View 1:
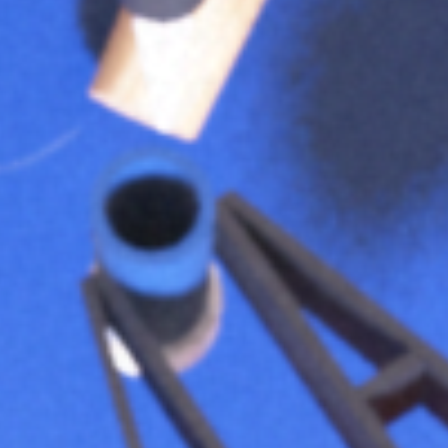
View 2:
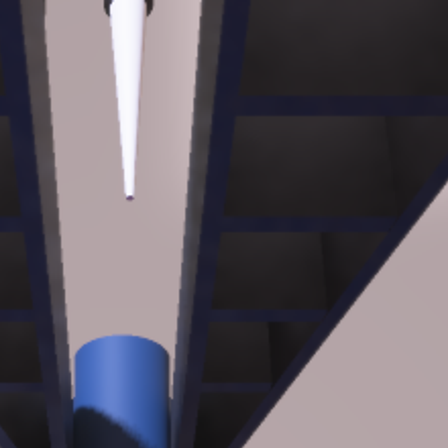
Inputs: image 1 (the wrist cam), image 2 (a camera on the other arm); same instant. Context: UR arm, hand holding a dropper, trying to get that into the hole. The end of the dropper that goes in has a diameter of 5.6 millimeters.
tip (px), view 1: (164, 123)
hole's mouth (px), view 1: (152, 205)
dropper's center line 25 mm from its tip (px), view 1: (163, 25)
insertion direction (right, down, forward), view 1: [0.00, 0.37, 0.93]
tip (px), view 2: (130, 198)
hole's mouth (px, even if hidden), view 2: (122, 360)
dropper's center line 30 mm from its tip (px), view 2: (128, 28)
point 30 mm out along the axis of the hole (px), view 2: (122, 175)
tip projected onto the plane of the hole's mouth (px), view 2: (130, 357)
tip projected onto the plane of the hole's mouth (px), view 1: (164, 205)
